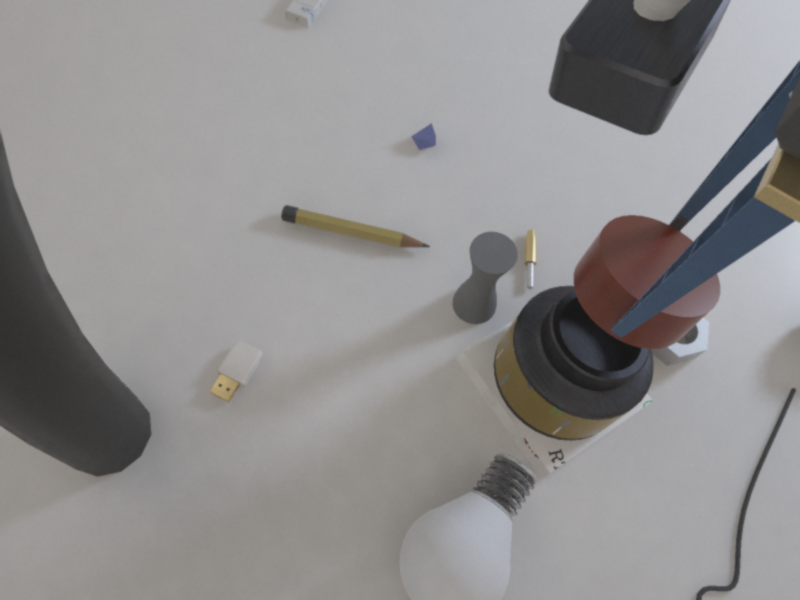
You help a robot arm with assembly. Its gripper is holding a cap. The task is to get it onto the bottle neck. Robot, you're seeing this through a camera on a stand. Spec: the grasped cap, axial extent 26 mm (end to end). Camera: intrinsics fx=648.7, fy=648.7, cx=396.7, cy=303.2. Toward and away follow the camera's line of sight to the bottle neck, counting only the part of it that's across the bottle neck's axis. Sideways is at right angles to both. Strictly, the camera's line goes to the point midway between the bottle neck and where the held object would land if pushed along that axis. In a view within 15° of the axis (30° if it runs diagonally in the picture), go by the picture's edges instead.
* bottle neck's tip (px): (601,331)
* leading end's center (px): (629,297)
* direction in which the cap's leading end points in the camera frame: [-0.25, 0.59, 0.77]
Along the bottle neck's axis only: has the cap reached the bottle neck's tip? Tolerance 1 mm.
no
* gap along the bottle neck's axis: 24.6 mm
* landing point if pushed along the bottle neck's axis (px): (607,320)
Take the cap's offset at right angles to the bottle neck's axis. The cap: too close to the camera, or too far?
Too far
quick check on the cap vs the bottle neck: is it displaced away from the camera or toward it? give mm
away from the camera, 8.3 mm
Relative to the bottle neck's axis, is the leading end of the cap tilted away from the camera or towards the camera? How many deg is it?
towards, 9 degrees
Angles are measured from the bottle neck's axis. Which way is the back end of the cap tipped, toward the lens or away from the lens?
Away from the lens
